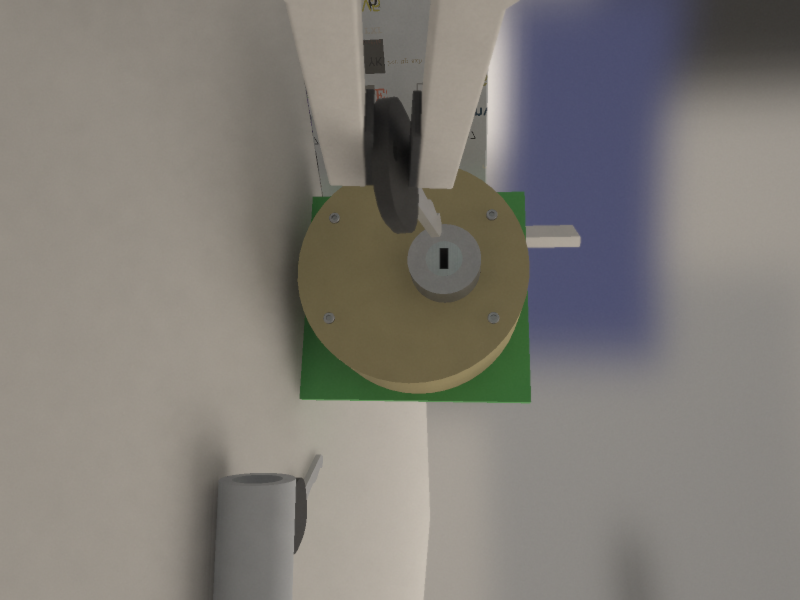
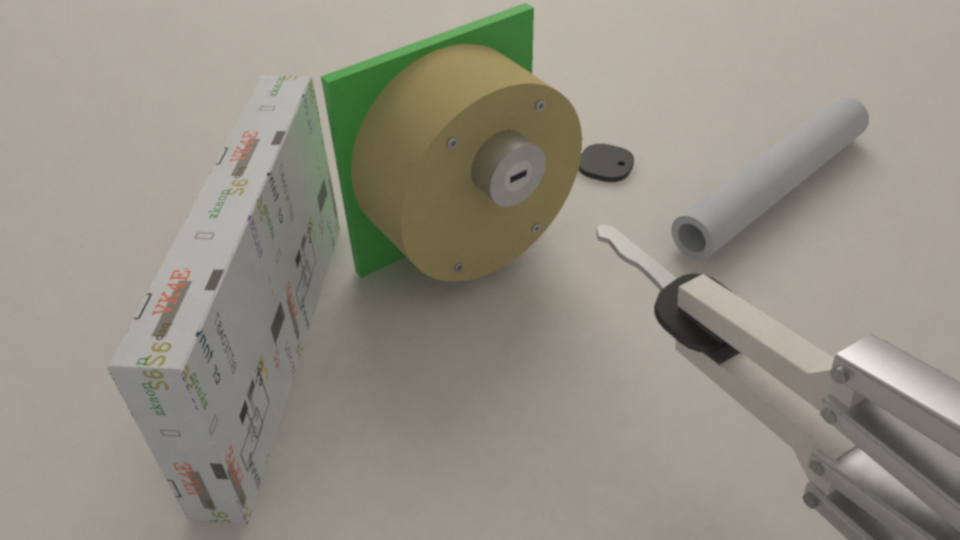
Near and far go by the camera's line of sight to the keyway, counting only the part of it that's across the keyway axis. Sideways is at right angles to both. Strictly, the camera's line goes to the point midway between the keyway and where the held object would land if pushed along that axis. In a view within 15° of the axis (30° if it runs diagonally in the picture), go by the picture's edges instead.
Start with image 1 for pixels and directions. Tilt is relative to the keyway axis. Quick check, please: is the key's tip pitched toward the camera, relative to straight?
No
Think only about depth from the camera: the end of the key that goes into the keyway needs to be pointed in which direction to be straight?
Toward the camera
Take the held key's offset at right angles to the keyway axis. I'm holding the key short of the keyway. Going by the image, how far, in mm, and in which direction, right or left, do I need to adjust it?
0.8 mm, right
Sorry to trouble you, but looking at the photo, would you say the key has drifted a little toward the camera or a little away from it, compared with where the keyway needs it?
toward
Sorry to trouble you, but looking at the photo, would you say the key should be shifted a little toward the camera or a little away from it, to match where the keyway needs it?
away
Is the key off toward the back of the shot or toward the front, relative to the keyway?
Toward the front
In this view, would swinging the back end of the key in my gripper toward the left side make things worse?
Yes
